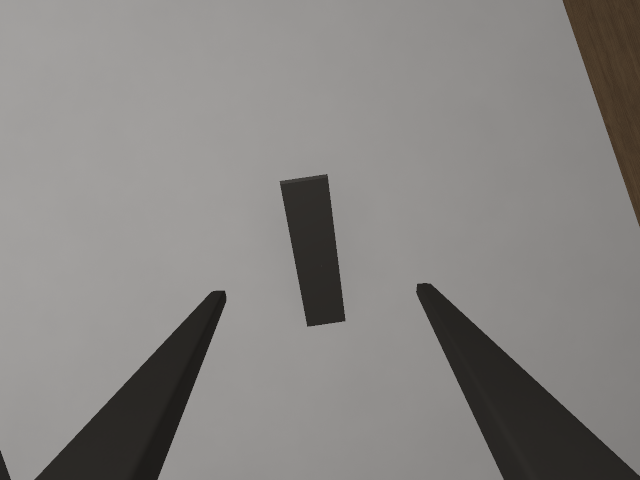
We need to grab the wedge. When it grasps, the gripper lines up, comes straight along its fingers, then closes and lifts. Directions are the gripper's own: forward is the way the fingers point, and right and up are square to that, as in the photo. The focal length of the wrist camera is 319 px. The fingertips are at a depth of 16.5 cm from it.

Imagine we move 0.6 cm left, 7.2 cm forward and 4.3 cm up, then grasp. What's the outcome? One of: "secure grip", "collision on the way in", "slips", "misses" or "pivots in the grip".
secure grip
